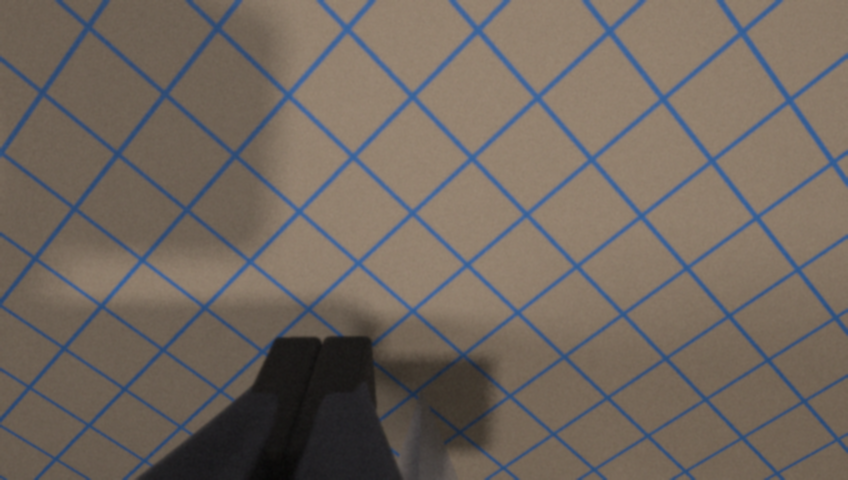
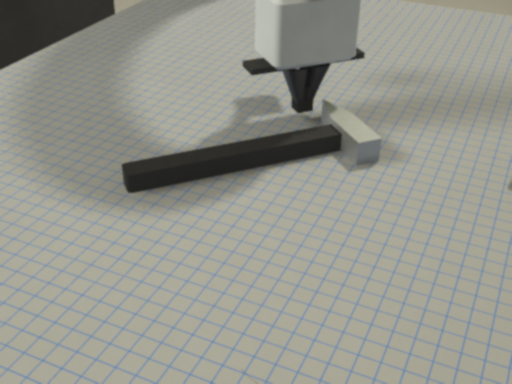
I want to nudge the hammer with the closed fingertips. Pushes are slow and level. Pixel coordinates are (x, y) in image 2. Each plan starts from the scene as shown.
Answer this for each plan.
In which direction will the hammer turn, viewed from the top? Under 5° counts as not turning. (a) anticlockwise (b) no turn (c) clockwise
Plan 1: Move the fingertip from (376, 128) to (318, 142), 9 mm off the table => b
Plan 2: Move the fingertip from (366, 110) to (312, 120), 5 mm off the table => a
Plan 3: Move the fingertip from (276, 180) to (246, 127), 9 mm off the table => c
